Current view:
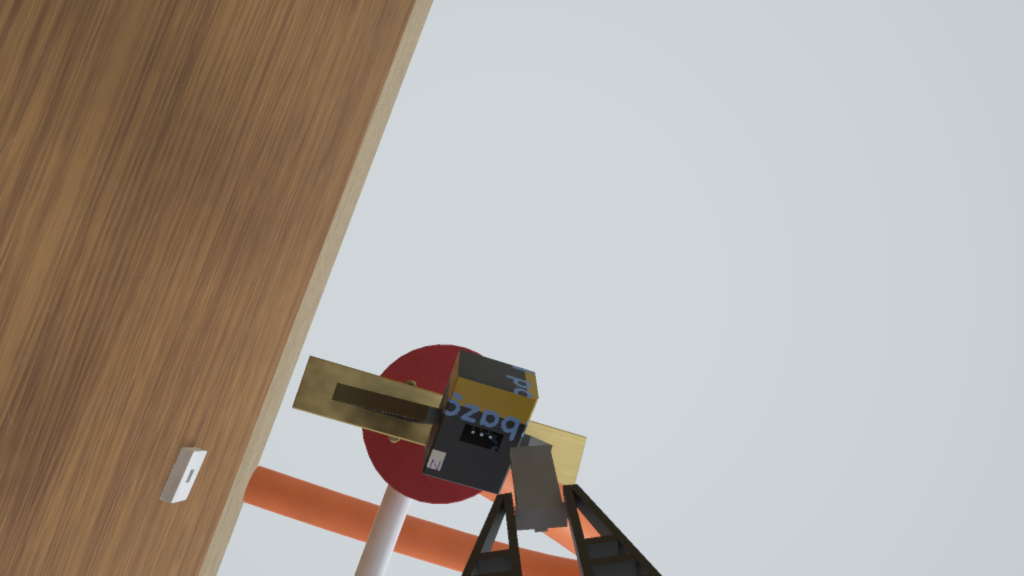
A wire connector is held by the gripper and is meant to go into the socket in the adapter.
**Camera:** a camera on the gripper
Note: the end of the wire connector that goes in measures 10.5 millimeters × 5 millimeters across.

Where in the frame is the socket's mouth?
(481, 437)

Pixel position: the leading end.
(529, 453)

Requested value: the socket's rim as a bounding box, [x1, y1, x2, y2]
[459, 423, 504, 451]

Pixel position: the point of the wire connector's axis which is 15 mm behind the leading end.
(535, 487)

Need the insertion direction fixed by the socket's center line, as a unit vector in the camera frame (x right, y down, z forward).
[-0.04, -0.34, 0.94]

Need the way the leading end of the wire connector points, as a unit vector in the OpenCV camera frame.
[-0.08, -0.35, 0.93]

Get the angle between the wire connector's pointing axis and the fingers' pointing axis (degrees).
0

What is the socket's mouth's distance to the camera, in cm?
20.1 cm

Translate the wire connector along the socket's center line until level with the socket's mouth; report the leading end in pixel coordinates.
(528, 441)

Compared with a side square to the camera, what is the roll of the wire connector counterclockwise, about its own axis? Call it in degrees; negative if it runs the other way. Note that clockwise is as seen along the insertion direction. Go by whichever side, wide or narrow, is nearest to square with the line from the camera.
-7

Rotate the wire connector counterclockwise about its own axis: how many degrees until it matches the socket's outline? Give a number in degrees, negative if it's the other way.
-21

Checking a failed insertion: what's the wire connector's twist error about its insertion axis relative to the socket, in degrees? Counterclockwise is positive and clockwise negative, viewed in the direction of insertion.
21°

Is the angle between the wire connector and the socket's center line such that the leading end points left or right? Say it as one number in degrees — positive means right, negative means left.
-2

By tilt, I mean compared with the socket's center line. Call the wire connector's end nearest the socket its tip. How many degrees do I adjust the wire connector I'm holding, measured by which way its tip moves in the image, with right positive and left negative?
2°

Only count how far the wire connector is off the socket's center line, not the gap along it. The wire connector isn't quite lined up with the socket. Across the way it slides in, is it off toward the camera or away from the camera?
away

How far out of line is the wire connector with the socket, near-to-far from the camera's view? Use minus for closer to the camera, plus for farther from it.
+2 mm

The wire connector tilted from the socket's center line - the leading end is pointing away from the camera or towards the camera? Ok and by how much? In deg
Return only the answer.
1° towards

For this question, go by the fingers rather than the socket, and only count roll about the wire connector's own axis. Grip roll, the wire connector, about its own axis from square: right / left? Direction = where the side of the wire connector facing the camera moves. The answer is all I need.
Right
